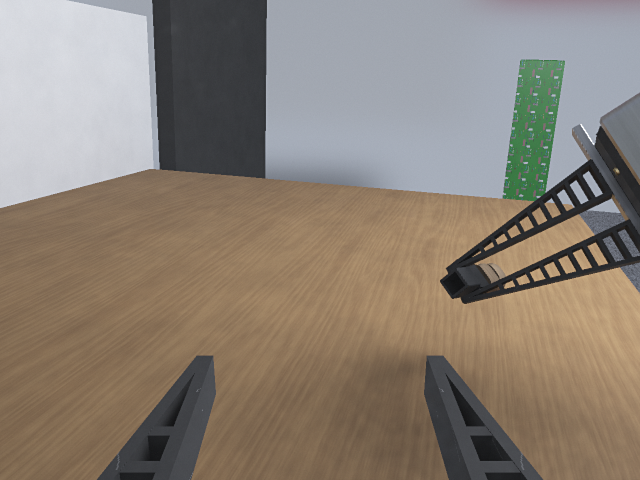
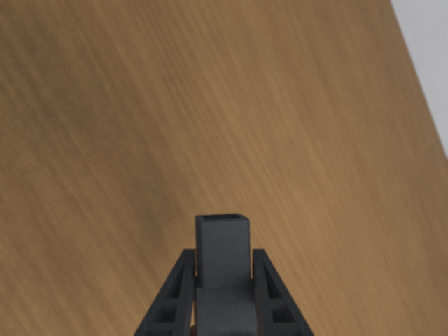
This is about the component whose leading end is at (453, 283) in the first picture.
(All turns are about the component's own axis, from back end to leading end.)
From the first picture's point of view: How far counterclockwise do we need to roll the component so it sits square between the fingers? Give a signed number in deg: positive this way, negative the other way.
-10

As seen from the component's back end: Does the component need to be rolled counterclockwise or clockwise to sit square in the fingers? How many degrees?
10 degrees counterclockwise

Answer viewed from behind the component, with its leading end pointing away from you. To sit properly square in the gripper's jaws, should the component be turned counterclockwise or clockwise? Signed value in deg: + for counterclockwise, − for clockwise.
10
